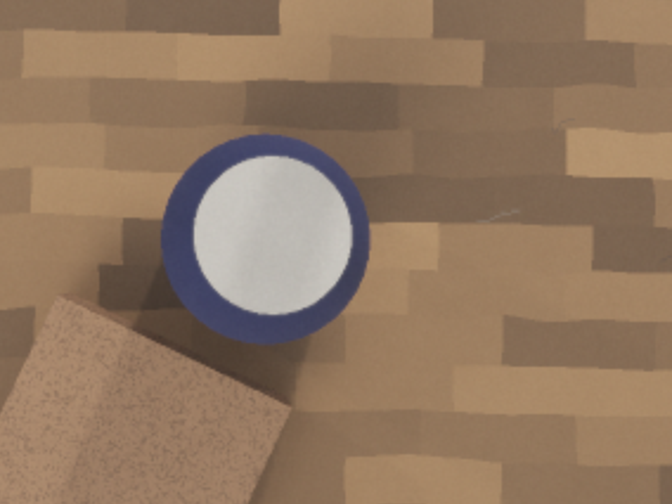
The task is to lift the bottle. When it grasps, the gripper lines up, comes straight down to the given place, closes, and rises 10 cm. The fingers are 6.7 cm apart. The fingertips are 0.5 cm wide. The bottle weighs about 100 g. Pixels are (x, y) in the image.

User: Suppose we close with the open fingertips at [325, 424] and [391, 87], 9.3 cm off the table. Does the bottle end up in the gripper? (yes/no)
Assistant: no
